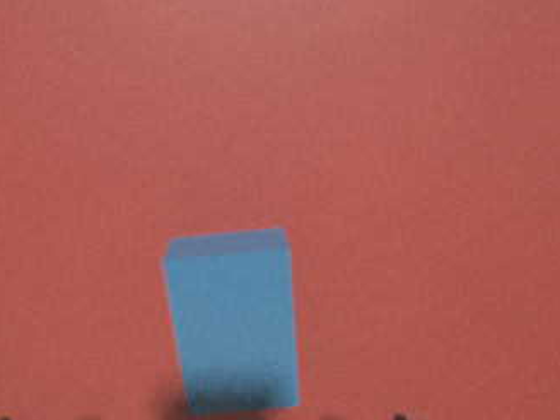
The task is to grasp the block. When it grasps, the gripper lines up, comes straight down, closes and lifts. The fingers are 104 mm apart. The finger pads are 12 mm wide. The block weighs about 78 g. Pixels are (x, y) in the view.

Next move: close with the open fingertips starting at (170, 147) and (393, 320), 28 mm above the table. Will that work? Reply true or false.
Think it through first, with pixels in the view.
Way in: clear.
Between the pads: nothing. They close 2 mm short of it.
Answer: false
